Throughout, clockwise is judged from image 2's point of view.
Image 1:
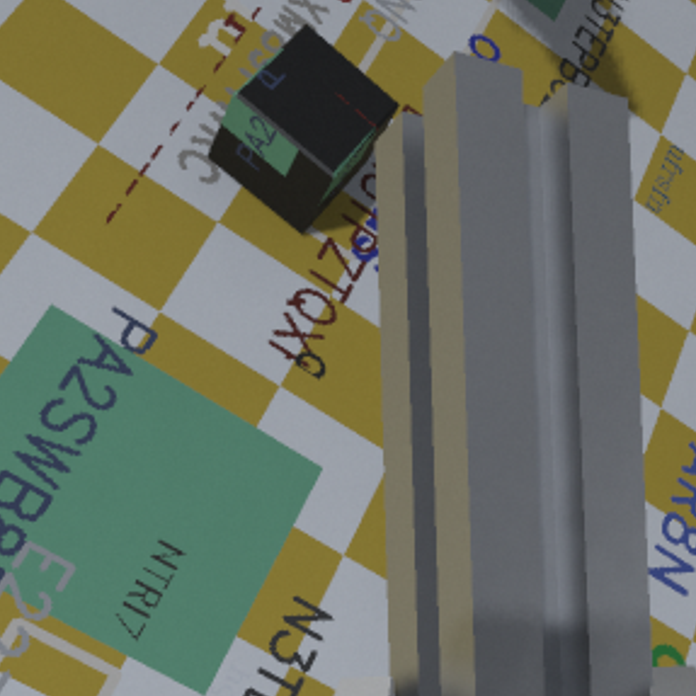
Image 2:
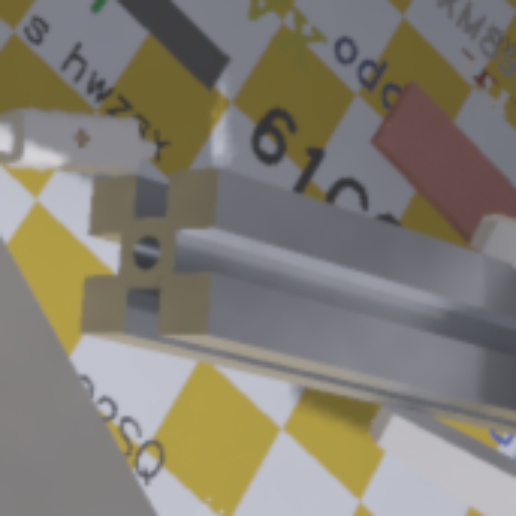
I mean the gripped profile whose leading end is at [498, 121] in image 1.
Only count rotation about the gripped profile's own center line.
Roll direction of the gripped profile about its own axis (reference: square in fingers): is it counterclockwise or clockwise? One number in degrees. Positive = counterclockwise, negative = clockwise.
28.4
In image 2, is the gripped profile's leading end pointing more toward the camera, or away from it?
Toward
